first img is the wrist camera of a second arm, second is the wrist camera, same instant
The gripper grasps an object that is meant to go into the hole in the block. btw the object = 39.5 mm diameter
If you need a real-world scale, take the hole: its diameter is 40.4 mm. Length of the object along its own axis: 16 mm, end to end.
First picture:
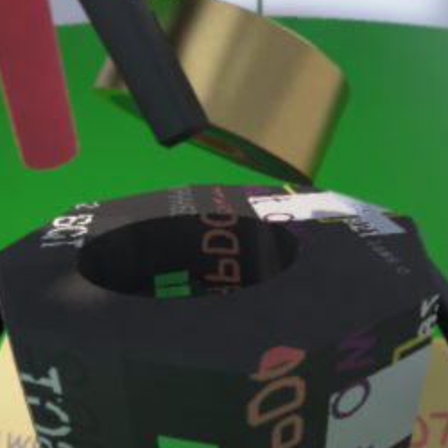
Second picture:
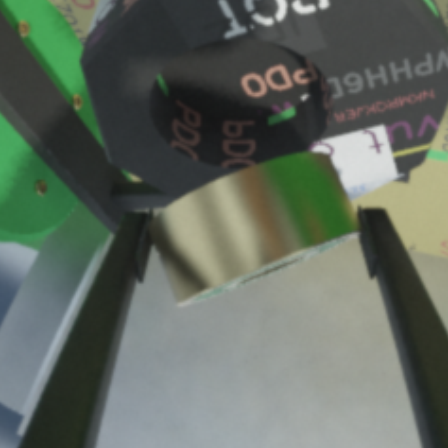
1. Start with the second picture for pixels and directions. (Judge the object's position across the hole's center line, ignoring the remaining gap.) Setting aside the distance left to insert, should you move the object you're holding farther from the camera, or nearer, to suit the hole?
Nearer

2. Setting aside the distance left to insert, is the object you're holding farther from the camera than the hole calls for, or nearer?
Farther

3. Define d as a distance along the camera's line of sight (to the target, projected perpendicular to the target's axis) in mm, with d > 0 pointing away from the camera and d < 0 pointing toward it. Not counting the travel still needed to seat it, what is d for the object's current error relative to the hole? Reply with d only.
4.1

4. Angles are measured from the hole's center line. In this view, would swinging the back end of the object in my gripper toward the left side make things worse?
No

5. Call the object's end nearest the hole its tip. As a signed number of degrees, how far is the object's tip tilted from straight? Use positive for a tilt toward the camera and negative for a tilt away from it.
+23°

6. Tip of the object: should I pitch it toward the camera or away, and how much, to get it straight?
Away, 23°
